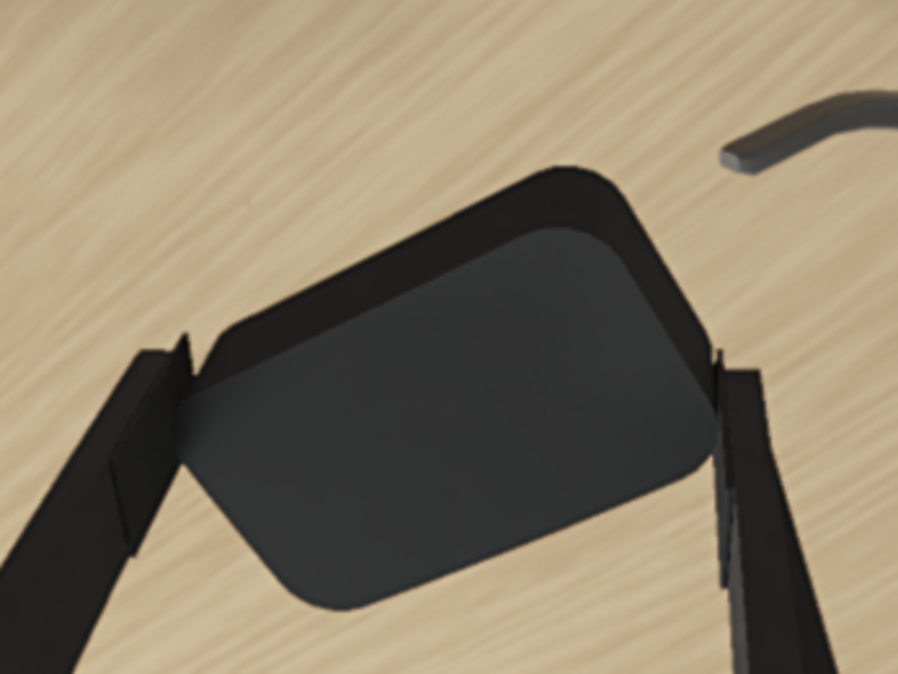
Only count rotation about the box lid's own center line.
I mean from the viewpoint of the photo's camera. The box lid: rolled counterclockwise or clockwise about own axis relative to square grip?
counterclockwise
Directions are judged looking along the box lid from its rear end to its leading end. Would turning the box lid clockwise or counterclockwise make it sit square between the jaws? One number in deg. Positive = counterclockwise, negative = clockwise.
-29
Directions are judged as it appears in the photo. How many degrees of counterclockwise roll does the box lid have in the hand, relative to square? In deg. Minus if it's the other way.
+29
